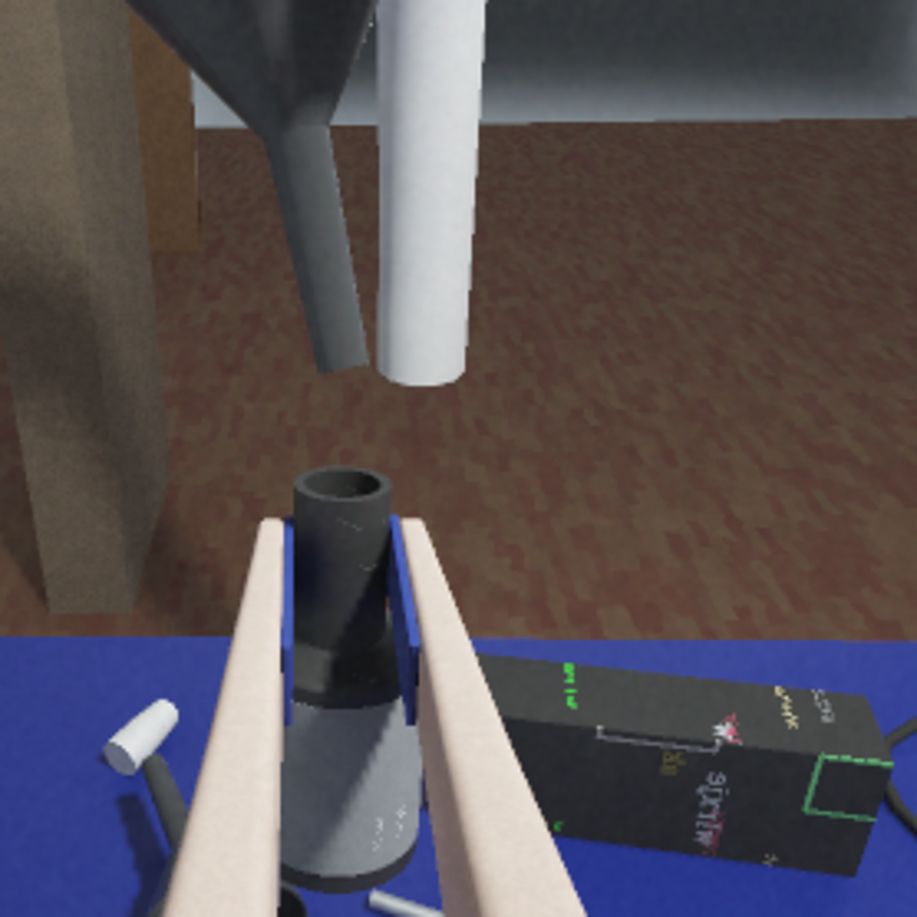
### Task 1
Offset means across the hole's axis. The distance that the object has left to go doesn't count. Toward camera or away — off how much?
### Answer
4.1 mm toward the camera.
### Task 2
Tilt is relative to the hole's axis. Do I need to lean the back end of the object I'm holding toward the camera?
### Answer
Yes.
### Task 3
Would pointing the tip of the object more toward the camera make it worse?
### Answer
Yes
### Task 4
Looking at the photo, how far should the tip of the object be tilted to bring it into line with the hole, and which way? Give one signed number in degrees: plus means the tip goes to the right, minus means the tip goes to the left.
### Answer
-13°
